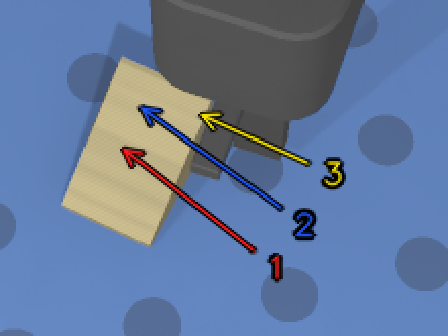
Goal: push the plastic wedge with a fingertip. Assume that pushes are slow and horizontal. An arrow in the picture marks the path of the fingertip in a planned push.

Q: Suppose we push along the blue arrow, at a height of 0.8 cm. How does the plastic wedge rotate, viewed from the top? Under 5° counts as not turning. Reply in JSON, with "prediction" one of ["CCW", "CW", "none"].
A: {"prediction": "CCW"}
